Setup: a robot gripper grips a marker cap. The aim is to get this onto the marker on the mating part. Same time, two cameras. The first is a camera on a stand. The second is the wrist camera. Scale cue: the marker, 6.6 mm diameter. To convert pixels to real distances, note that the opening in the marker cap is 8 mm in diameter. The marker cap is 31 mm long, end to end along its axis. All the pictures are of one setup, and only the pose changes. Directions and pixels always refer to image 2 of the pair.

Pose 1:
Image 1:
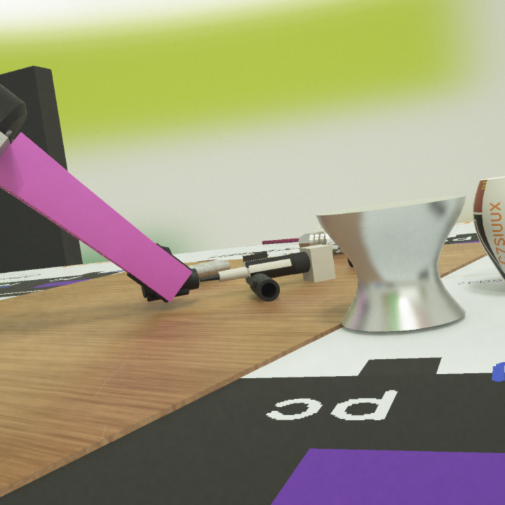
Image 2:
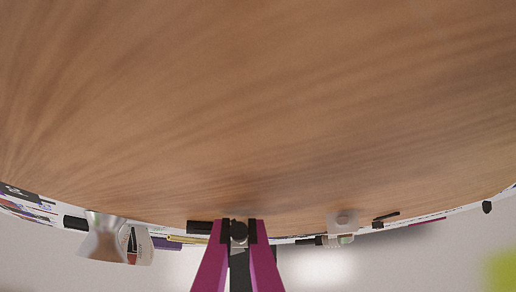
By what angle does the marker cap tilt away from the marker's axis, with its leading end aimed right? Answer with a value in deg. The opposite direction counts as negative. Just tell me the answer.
0
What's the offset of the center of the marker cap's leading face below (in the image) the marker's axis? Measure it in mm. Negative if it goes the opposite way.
1
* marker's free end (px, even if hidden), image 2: [239, 233]
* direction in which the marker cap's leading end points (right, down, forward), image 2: [-0.04, 0.42, 0.91]

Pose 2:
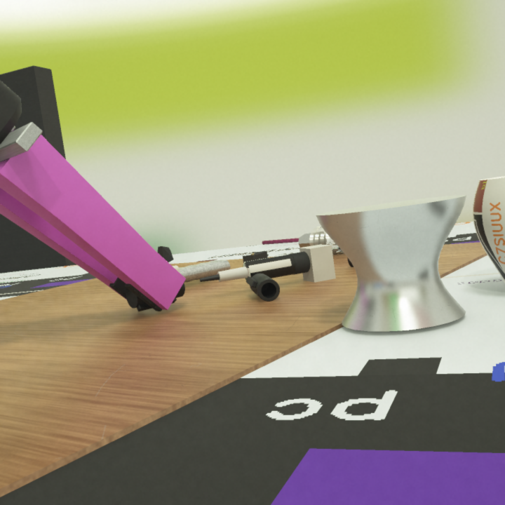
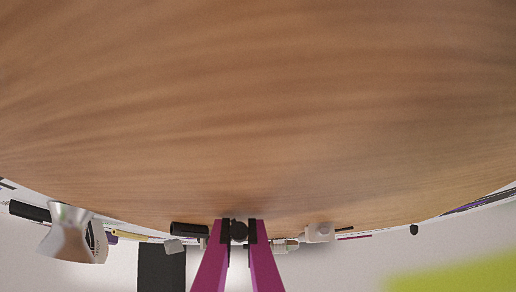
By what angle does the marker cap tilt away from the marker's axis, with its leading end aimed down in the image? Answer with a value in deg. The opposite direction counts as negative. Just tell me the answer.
5
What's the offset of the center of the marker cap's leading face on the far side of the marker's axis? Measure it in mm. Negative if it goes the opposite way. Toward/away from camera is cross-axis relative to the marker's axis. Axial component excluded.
0
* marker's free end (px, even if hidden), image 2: [233, 237]
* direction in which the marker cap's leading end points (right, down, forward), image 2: [-0.04, 0.42, 0.91]

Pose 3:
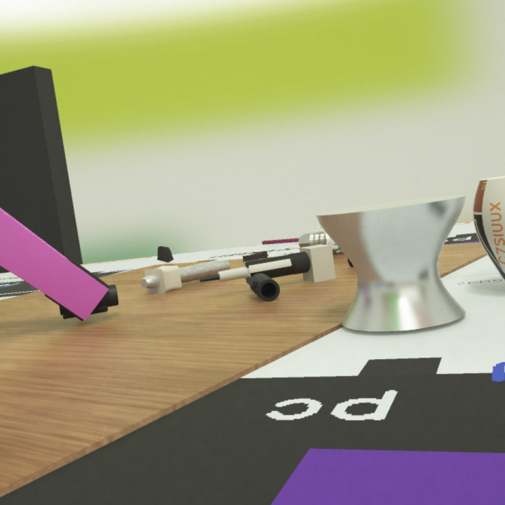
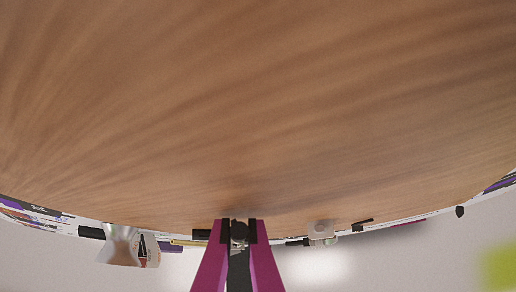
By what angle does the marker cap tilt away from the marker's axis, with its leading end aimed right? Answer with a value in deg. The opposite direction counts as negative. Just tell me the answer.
-1
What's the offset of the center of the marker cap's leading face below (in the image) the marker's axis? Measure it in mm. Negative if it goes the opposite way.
0
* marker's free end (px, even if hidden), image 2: [236, 239]
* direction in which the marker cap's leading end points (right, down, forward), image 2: [-0.07, 0.42, 0.90]

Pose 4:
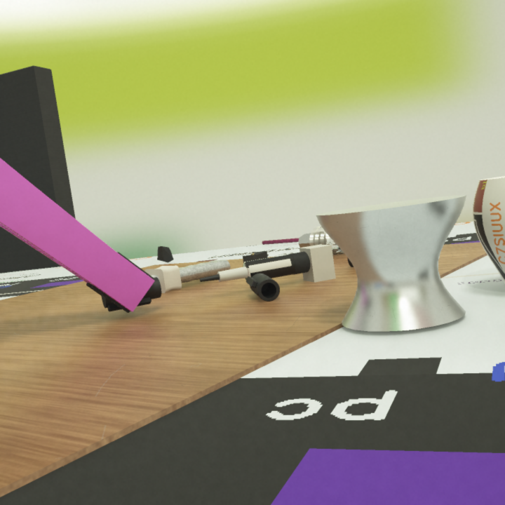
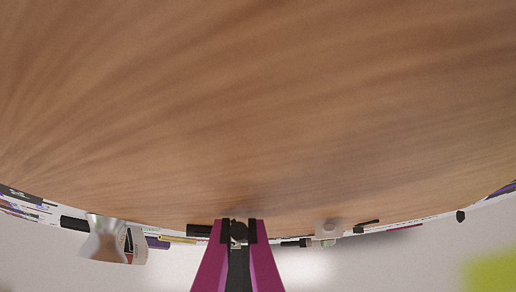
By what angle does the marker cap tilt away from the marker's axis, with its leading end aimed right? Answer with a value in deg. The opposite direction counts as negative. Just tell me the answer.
5
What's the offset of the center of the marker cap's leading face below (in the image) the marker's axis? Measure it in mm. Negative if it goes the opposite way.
0
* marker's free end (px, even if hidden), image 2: [237, 236]
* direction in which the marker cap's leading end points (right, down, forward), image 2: [-0.03, 0.42, 0.91]

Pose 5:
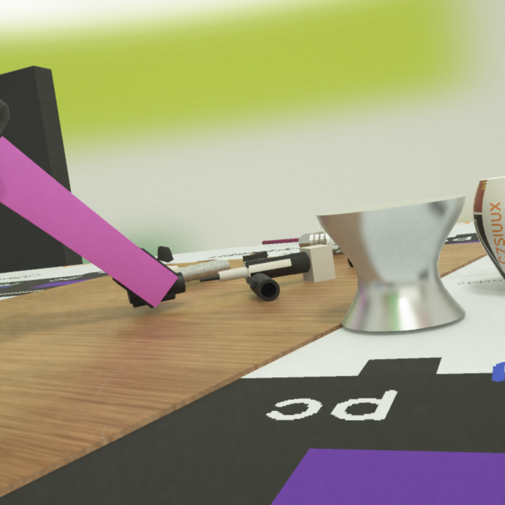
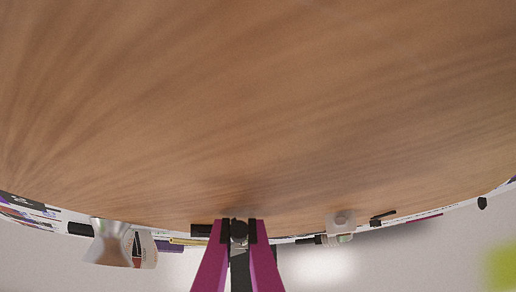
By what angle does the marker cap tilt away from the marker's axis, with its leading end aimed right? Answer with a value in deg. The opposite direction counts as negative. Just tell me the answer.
-1
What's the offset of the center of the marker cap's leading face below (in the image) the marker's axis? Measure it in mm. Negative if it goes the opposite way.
1
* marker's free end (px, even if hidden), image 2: [242, 235]
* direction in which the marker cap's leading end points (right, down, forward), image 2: [-0.06, 0.46, 0.89]
